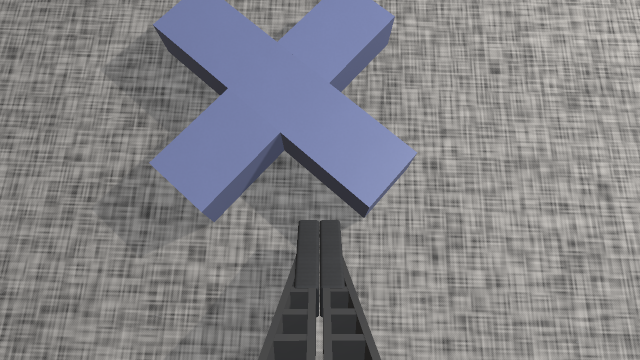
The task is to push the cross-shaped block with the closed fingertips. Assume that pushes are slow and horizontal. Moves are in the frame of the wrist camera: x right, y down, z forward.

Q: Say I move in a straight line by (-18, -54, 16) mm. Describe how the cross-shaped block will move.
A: It slides along with almost no turn.

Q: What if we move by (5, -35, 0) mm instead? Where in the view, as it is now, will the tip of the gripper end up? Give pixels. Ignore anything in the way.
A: (333, 137)
